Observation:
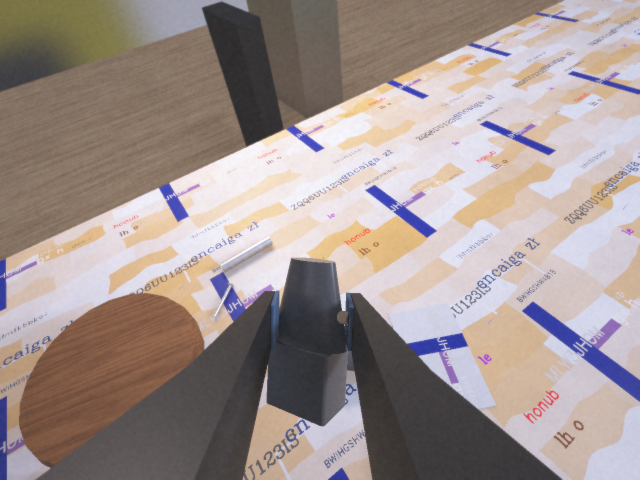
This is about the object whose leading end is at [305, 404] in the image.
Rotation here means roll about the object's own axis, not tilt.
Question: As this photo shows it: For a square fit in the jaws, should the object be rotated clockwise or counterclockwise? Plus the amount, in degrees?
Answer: counterclockwise, 32°
